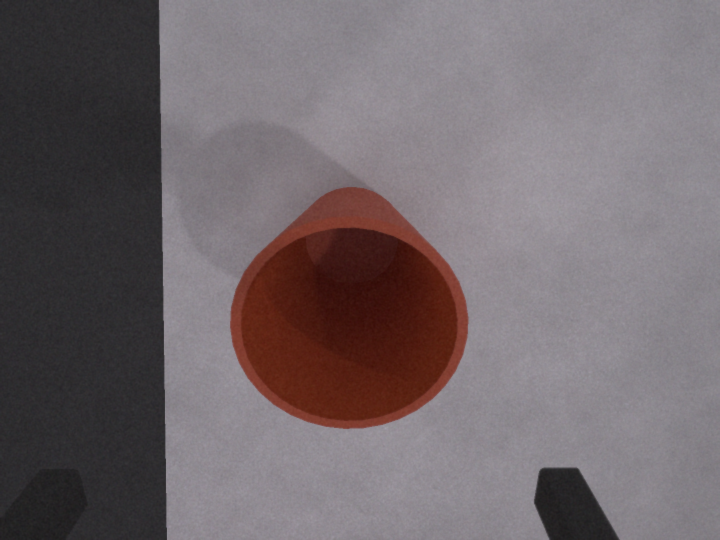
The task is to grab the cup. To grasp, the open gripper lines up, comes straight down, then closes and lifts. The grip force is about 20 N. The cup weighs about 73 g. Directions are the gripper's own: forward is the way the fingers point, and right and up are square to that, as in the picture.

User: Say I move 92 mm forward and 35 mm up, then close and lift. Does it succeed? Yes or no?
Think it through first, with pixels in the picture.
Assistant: Open fingertips: (195, 222) and (464, 222)
Their height above the table: 69 mm
Way in: clear.
The fingers overlap it by 34 mm from their tips.
They only catch its edge, so the first finger pushes it aside.
Answer: No
